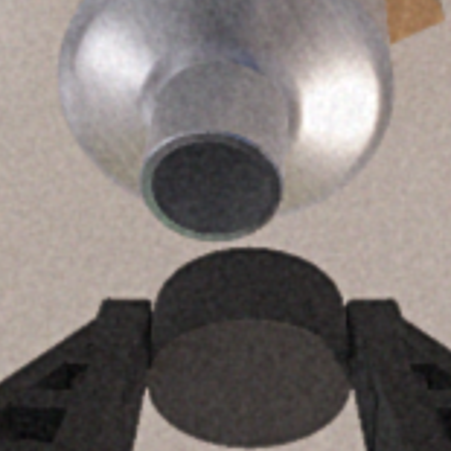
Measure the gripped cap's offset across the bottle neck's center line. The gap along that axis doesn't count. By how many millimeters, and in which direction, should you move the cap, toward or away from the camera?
7.9 mm toward the camera
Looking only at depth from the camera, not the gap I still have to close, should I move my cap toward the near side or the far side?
Toward the near side.
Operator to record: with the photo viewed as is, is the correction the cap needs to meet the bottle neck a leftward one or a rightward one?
Leftward
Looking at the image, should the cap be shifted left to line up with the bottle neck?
Yes
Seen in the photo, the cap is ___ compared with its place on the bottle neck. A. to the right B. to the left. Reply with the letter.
A
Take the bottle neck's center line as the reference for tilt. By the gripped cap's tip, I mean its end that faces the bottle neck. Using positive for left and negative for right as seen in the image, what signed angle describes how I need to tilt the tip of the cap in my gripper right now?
-3°
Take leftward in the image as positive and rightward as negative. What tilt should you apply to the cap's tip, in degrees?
-3°
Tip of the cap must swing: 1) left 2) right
2
